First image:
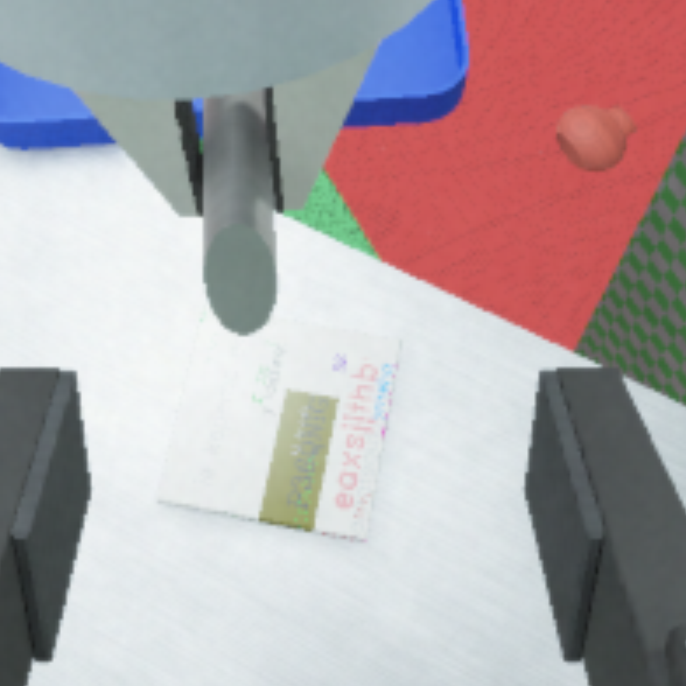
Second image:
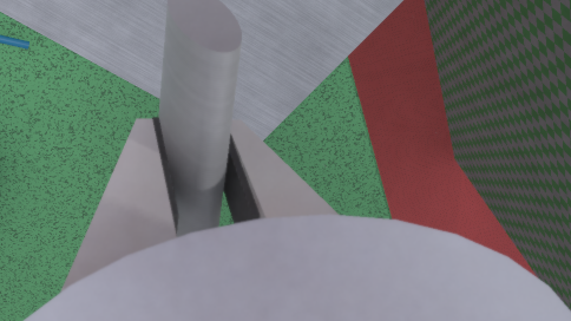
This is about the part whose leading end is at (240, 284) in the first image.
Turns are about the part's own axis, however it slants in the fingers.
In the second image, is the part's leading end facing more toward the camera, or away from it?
away
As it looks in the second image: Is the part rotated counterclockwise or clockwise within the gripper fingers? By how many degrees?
counterclockwise, 2°
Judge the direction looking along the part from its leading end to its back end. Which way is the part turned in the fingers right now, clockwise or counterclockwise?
clockwise
